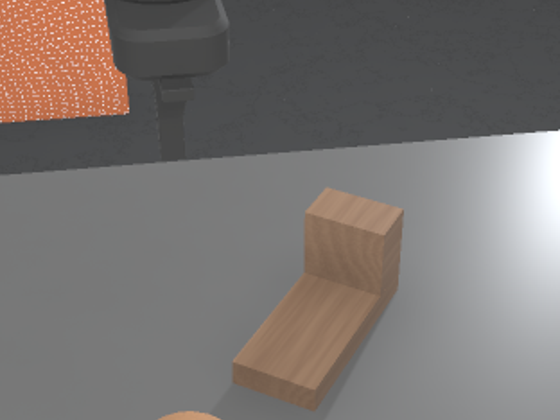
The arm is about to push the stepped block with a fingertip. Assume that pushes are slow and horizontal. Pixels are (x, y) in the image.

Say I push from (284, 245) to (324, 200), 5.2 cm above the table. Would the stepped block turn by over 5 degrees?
Yes
